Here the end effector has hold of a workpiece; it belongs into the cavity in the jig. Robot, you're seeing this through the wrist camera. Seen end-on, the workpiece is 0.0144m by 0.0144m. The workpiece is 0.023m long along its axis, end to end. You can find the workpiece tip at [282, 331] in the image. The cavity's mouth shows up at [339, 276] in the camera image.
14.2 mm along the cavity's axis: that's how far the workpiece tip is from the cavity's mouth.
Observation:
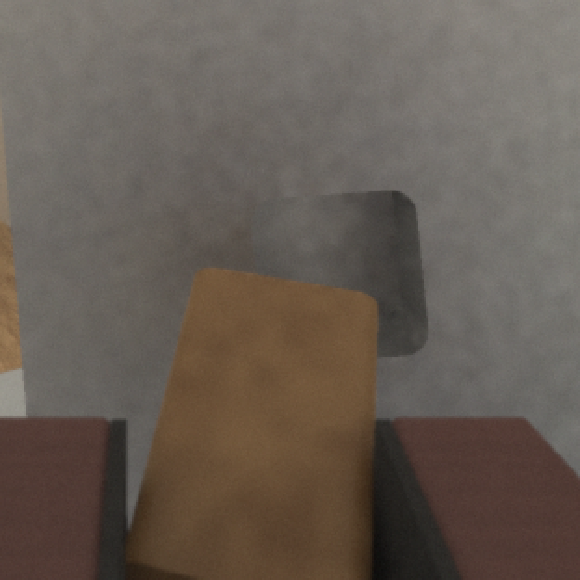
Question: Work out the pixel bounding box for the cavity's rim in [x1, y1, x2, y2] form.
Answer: [249, 188, 430, 363]
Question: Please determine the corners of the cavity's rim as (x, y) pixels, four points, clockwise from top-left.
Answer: [249, 200], [414, 188], [430, 354], [264, 363]
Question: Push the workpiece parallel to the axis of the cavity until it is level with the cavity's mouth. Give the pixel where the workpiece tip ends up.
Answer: [271, 280]
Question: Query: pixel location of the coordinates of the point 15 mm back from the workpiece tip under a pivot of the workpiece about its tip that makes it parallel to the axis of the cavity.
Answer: [300, 414]
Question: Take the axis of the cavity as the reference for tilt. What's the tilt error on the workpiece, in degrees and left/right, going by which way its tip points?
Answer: 21° right
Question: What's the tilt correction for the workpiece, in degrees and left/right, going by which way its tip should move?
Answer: 21° left
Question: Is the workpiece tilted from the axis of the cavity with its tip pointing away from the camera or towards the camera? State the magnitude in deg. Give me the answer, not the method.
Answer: towards, 30°
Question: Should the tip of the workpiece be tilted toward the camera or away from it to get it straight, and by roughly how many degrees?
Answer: Away from the camera, 30°
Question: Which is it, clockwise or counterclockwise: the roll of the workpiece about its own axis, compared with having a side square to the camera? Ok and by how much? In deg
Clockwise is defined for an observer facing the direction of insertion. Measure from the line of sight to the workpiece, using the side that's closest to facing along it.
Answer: counterclockwise, 3°
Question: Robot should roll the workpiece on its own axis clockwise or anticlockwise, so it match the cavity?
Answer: anticlockwise
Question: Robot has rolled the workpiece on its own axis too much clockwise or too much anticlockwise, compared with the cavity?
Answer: clockwise
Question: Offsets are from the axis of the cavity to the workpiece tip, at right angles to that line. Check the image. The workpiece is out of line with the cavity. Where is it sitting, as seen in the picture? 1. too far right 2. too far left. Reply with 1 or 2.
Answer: 2
